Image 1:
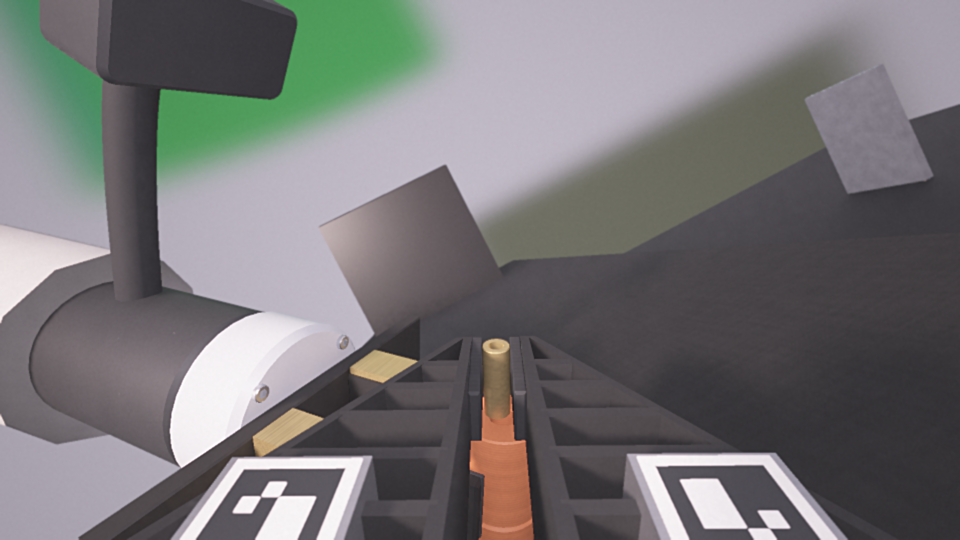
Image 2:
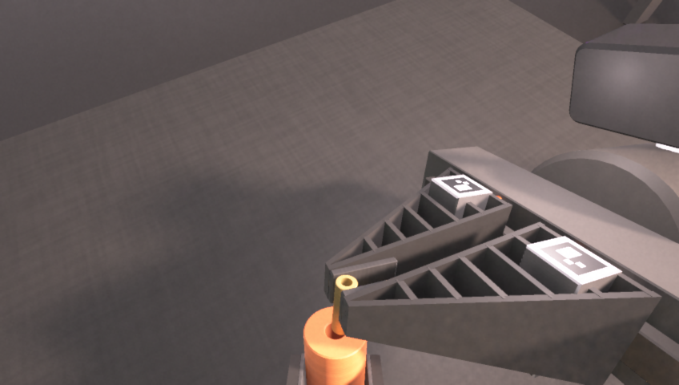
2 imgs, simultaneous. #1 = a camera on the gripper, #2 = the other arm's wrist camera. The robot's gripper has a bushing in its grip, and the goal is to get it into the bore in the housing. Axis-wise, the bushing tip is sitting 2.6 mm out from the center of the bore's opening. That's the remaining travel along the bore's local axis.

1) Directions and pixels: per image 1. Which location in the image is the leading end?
(497, 410)
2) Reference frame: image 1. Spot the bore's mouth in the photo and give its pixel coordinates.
(503, 416)
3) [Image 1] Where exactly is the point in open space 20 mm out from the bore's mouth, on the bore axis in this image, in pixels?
(504, 344)
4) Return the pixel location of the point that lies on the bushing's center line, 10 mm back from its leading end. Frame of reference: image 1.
(496, 376)
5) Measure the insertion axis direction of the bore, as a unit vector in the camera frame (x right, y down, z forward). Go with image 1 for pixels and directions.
[0.00, 0.96, 0.29]
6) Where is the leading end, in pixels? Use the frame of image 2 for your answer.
(341, 326)
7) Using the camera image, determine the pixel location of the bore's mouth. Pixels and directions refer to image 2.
(335, 329)
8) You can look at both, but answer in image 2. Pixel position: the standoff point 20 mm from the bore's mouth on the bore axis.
(335, 282)
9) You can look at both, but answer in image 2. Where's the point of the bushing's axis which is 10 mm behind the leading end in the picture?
(344, 303)
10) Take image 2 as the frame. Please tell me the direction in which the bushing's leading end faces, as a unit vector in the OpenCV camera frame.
[-0.08, 0.89, 0.45]
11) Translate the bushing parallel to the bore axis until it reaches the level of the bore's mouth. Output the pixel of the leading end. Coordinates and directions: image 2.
(341, 332)
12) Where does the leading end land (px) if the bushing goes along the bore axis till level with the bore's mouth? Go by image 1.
(497, 419)
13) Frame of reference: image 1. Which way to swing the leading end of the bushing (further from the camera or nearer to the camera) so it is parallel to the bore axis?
Nearer
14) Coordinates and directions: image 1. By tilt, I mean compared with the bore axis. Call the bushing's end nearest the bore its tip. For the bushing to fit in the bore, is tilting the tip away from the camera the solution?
No
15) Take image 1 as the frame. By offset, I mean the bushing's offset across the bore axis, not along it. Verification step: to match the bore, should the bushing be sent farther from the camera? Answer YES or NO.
YES
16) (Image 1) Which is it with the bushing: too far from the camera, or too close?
Too close to the camera, 2 mm.
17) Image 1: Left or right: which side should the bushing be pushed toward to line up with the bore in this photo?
right
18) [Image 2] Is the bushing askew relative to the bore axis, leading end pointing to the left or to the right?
Left
